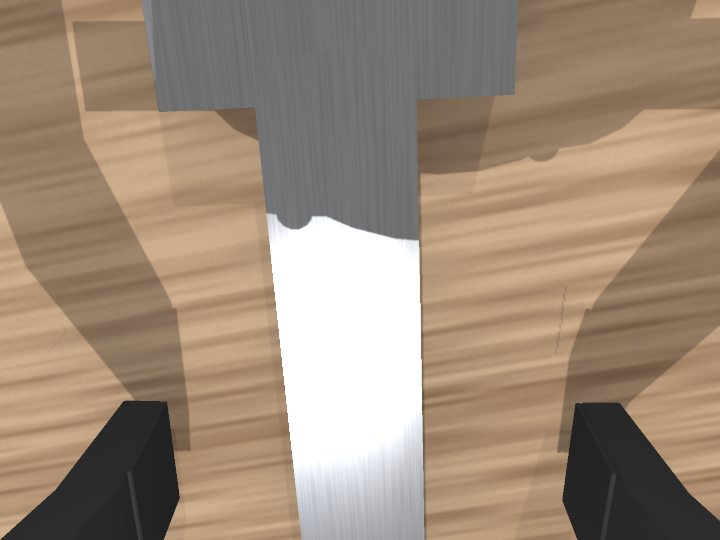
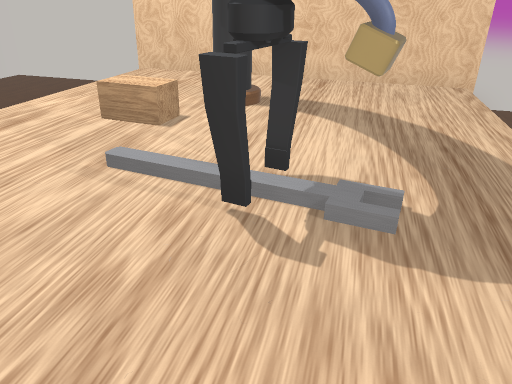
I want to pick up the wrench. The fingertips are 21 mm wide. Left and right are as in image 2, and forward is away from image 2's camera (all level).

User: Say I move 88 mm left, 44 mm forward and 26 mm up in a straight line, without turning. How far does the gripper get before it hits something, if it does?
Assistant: All the way
